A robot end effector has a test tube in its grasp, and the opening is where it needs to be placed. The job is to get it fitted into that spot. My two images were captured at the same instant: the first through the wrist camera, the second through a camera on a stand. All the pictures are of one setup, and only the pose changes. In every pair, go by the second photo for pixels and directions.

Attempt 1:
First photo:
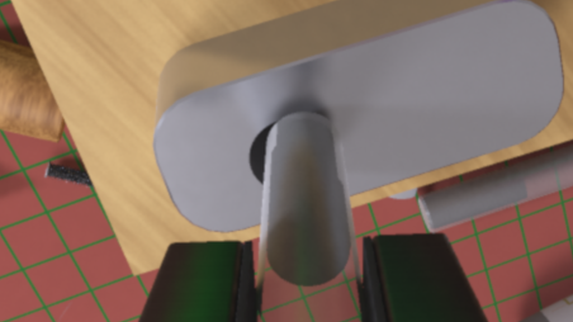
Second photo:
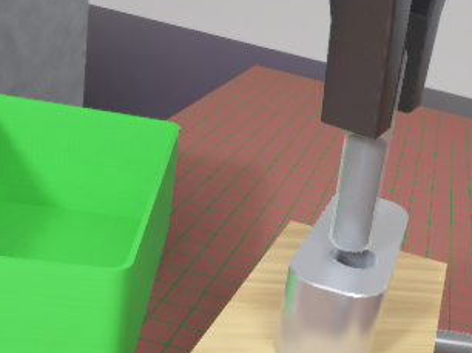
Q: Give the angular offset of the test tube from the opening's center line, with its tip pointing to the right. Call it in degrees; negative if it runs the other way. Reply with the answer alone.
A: 2.7
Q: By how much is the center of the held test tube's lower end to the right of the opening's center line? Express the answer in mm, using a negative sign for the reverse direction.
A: -2.6
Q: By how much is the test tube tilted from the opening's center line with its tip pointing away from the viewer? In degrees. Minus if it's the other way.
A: 6.9
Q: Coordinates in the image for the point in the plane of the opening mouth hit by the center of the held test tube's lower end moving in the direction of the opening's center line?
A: [348, 249]
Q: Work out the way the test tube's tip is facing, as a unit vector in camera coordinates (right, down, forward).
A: [-0.16, 0.86, 0.48]

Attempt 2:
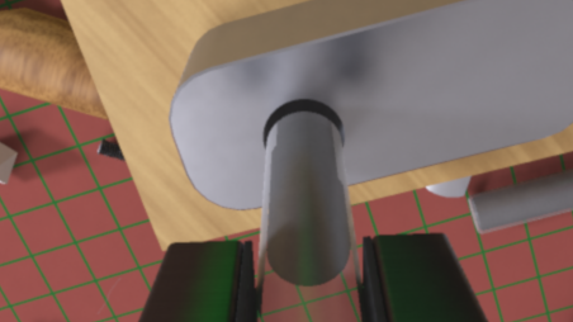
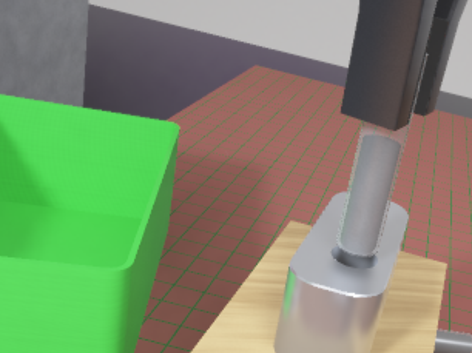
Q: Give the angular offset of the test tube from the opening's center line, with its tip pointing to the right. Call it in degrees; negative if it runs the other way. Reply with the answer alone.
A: 0.0
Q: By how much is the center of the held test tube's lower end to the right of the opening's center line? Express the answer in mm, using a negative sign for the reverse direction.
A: 0.0
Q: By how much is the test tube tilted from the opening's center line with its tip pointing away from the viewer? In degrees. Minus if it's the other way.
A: 0.0
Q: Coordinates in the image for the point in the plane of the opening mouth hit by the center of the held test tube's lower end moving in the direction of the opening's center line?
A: [354, 256]
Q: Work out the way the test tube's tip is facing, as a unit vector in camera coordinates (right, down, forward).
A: [-0.22, 0.90, 0.38]

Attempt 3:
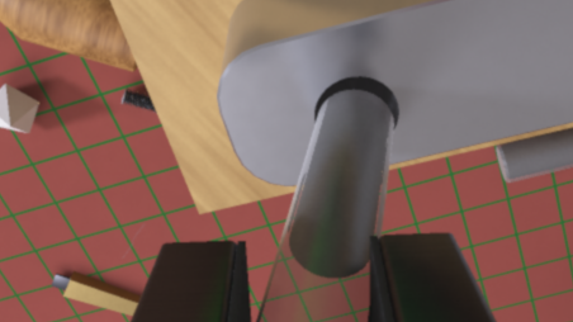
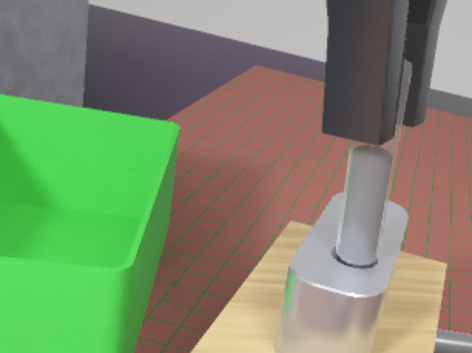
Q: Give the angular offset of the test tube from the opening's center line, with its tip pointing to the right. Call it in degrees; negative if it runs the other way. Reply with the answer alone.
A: 3.7
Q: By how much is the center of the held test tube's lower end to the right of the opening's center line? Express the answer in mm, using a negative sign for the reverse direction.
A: 0.6
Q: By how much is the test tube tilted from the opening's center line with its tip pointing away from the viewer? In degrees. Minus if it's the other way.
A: 9.5
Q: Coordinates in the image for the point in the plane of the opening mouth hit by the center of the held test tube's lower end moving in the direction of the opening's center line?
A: [356, 257]
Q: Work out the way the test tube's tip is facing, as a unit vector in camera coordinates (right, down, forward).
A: [-0.14, 0.84, 0.52]

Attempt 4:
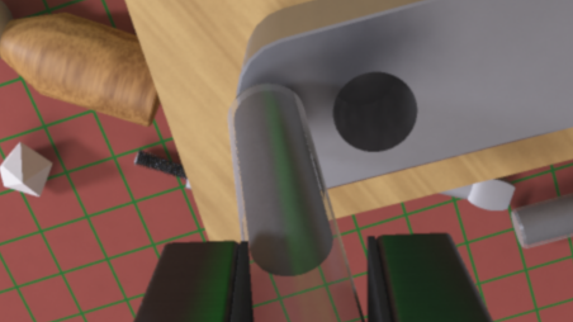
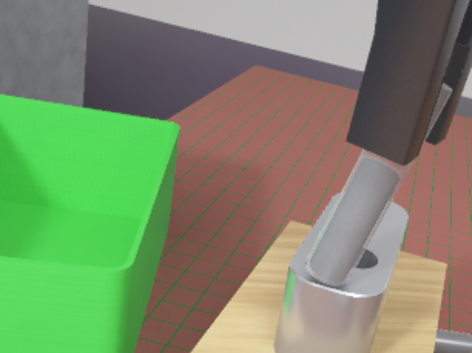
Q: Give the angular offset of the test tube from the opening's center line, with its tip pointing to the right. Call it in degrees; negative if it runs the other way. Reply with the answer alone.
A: -14.0
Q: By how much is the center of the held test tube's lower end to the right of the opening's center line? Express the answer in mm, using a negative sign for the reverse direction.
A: -7.7
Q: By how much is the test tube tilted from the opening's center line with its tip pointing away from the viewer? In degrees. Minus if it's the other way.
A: -2.7
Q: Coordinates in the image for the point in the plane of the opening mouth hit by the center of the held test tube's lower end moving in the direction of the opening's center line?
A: [324, 278]
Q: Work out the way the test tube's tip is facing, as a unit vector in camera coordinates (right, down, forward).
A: [-0.45, 0.84, 0.31]

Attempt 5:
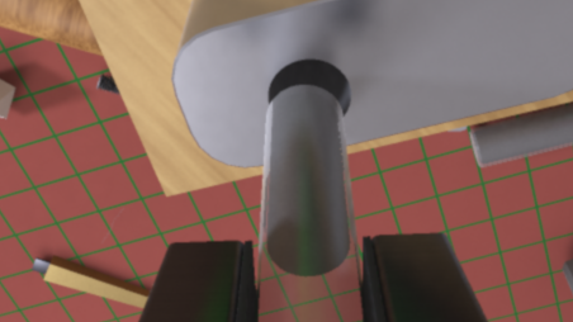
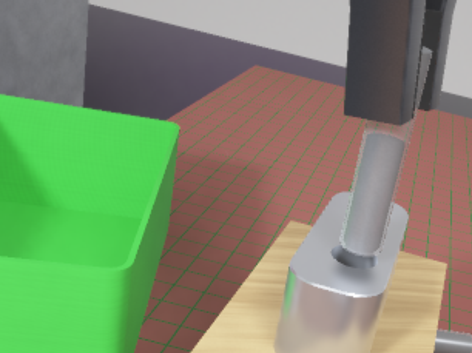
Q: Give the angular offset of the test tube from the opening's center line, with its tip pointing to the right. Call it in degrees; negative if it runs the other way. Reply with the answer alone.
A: 0.1
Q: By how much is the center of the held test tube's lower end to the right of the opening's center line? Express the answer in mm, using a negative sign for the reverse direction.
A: 1.1
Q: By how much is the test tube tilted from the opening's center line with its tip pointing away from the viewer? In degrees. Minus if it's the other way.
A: 0.2
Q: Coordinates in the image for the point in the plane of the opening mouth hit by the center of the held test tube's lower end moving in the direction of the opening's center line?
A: [357, 259]
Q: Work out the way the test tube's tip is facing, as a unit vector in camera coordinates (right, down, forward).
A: [-0.22, 0.90, 0.38]

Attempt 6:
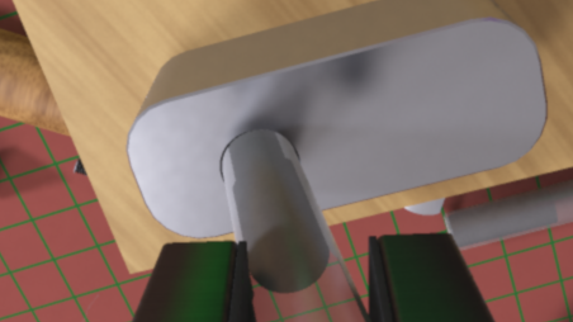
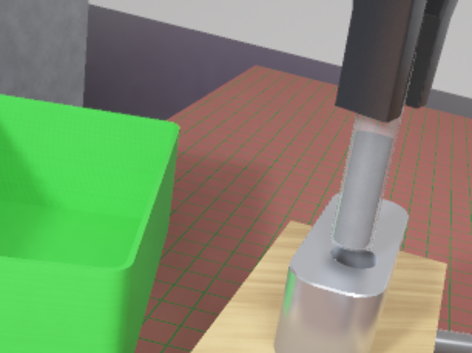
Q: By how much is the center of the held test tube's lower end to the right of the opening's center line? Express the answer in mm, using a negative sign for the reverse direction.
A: -2.3
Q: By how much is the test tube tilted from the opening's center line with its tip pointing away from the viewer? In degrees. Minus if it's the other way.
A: -9.8
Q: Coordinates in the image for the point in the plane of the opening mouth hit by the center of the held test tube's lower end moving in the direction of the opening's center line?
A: [348, 253]
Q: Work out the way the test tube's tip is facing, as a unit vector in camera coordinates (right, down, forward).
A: [-0.22, 0.95, 0.21]
